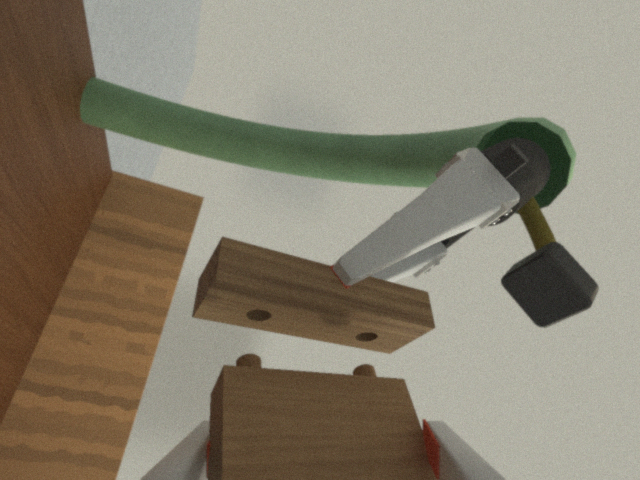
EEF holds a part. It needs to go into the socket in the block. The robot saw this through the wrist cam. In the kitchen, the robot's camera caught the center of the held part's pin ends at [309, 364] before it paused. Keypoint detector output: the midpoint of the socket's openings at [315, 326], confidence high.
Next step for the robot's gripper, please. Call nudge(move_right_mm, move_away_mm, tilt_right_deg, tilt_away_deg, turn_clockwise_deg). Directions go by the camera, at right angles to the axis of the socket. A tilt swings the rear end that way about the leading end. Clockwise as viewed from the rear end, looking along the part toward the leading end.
nudge(2.7, -4.7, -8, 12, 4)
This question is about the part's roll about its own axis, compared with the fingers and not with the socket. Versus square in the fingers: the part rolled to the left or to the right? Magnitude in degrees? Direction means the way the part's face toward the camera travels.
Right, 23°
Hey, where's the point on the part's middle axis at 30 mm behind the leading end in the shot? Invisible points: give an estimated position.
[323, 449]
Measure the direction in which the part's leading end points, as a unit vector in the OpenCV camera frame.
[-0.16, -0.65, 0.74]
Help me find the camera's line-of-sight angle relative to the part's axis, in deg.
59°
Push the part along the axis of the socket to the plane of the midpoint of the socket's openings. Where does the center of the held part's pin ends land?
[308, 332]
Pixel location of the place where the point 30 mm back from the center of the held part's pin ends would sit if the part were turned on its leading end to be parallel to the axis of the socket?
[309, 456]
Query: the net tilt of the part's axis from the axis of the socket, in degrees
14°
